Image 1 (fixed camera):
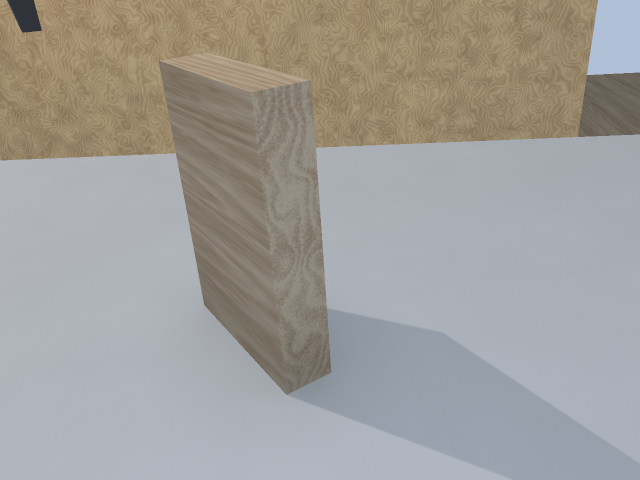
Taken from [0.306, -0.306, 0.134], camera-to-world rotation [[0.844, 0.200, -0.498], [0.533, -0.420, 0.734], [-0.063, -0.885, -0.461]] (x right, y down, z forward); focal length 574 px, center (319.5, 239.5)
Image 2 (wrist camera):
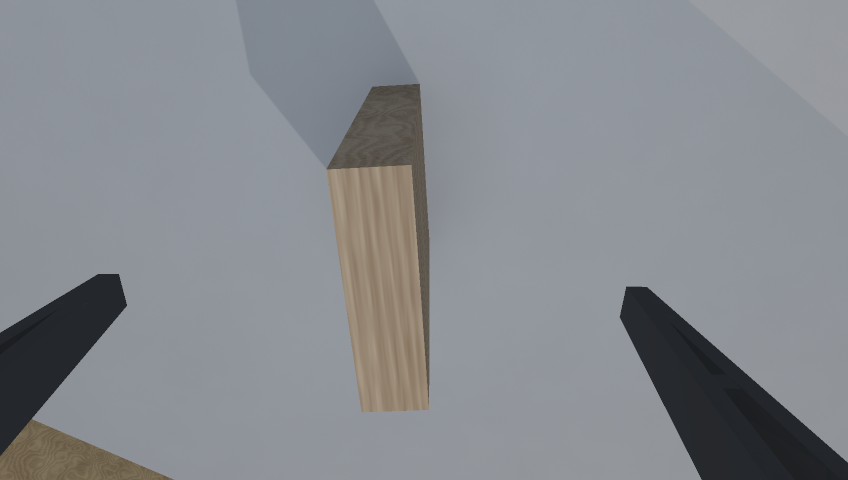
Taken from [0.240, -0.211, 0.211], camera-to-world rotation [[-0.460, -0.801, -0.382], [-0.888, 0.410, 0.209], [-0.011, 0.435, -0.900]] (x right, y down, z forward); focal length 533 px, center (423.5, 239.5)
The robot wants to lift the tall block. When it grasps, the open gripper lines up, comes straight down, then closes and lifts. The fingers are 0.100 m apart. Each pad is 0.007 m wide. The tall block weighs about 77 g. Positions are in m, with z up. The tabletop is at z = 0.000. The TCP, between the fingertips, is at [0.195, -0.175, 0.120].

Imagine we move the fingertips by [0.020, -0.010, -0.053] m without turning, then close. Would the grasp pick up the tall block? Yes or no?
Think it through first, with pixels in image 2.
Open fingertips: [203, 119] and [570, 127]
Their height above the table: 0.066 m
Way in: clear.
The fingers overlap it by 0.035 m from their tips.
Width at the pads: 0.018 m
Once gripped, the pads press on it head-on.
Weight: about 77 g
Center of mass: [395, 219], 0.034 m horizontally from the middle of where it's gripped
The pads can hold that.
Answer: Yes
